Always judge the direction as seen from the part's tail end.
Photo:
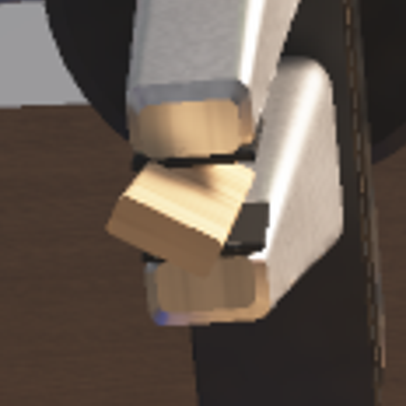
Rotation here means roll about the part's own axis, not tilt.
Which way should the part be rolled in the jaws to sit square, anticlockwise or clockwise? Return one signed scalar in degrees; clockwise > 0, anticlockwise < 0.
31

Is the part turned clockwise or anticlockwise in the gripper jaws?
Anticlockwise
